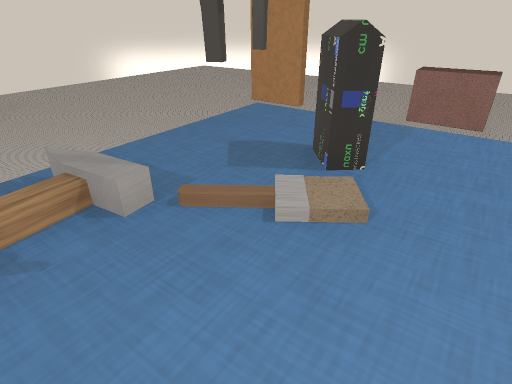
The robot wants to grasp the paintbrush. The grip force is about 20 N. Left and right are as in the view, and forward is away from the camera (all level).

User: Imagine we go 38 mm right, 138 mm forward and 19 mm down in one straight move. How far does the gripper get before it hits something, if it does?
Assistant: All the way
